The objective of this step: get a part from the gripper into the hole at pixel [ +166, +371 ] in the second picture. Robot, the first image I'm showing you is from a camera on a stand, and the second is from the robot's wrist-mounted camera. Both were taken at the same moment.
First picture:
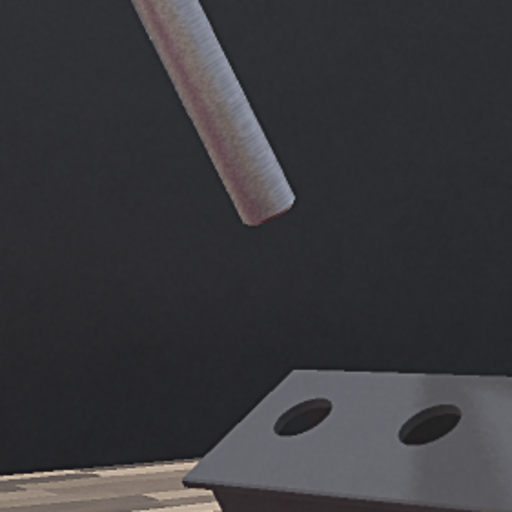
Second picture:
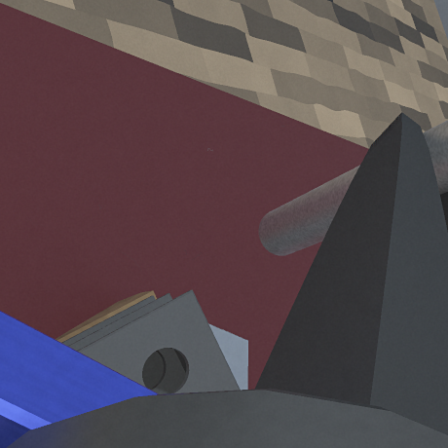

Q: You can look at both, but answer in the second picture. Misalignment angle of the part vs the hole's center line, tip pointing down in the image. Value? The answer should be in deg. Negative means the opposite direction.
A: 5
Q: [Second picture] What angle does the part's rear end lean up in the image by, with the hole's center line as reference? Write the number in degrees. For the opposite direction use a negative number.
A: 5
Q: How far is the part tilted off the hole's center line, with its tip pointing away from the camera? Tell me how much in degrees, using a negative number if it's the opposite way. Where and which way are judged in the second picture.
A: 1
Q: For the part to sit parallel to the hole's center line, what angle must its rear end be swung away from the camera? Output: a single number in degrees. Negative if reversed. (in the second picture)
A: 1
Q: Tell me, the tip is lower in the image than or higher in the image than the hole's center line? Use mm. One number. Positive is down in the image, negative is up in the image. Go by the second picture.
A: -27.6
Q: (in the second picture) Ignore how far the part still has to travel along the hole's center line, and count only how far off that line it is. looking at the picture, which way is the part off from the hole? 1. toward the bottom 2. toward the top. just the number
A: 2
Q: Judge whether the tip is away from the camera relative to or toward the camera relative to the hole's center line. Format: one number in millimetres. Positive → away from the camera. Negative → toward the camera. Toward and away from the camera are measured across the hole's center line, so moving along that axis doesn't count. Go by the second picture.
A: 17.9
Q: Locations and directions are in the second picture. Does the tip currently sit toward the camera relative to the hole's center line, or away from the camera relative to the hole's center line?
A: Away
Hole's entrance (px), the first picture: [302, 417]
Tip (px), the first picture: [270, 212]
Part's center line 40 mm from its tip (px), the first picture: [170, 12]
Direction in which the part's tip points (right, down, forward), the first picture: [0.40, 0.88, 0.26]
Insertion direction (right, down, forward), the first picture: [0.35, 0.88, 0.33]
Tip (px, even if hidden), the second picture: [279, 233]
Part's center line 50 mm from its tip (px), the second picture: [408, 174]
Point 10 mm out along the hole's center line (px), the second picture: [181, 373]
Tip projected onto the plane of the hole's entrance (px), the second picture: [235, 244]
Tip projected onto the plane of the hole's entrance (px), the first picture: [320, 323]
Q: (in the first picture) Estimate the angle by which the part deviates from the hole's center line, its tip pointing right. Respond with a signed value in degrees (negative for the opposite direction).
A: 2
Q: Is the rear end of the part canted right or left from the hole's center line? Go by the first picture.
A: Left
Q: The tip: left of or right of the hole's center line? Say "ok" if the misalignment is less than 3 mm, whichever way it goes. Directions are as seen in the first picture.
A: Right
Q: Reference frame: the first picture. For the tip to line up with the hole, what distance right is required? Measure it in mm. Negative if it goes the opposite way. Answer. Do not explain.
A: -9.6
